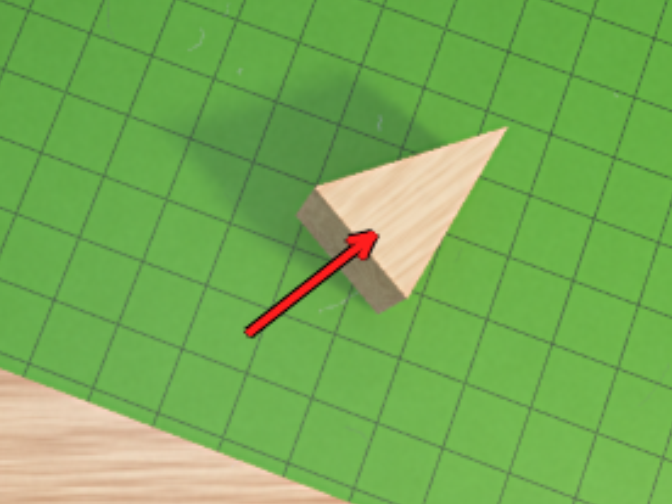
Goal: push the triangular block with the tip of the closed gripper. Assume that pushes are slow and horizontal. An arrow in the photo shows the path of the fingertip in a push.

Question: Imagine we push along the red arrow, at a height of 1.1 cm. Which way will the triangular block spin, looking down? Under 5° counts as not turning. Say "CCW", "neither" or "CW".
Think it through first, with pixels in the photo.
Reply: The push goes from (249, 332) to (371, 236).
In the photo, it goes mostly right.
The center of mass is at (394, 217).
The push's line passes through the center of mass.
Pushing right, through the center of mass, slides it with almost no turn.
Answer: neither
